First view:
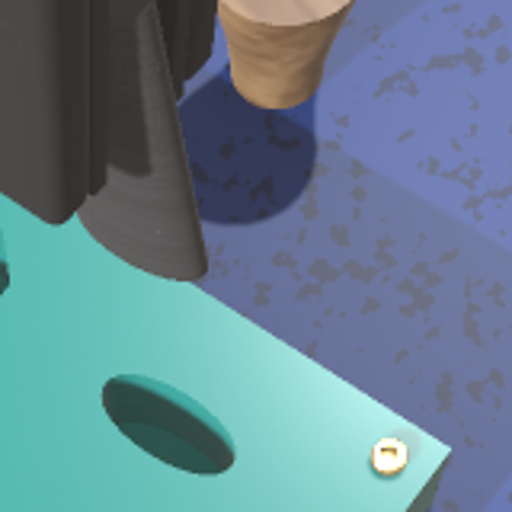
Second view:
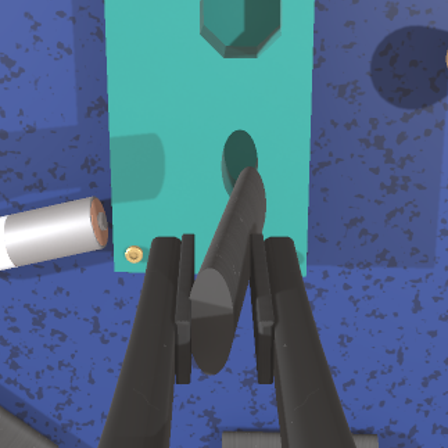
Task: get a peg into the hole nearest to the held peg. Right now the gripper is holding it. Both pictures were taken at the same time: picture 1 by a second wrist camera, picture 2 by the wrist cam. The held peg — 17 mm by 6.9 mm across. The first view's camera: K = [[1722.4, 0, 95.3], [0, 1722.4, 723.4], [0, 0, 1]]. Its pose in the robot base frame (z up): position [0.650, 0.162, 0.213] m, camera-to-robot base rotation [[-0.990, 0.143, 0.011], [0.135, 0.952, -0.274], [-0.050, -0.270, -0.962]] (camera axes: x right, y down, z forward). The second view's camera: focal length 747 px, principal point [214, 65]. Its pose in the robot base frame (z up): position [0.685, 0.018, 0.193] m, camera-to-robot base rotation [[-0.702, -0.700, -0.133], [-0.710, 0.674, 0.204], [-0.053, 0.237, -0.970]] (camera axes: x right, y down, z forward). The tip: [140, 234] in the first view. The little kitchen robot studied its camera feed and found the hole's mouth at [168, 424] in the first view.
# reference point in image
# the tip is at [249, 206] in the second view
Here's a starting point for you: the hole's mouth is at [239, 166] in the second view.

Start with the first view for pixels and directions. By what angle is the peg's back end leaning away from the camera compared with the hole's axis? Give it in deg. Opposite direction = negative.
-4
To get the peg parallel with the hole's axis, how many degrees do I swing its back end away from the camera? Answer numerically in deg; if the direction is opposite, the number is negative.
4
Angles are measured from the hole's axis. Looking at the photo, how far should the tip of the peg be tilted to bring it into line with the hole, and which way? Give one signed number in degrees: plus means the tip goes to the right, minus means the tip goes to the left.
-6°
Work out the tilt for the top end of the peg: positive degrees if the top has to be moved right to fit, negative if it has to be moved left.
+6°
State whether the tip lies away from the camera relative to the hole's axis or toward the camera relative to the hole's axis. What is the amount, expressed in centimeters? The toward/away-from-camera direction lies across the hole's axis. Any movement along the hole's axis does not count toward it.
0.53 cm away
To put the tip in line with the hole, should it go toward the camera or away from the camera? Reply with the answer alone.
Toward
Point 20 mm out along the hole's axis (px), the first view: [166, 346]
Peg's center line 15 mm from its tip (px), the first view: [120, 160]
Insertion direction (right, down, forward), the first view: [0.05, 0.27, 0.96]
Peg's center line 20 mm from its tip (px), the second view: [235, 247]
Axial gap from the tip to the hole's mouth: 3.50 cm
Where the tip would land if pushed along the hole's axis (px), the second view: [250, 147]
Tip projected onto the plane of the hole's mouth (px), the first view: [147, 386]
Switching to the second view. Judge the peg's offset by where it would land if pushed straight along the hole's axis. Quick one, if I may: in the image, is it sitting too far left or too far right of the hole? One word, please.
right
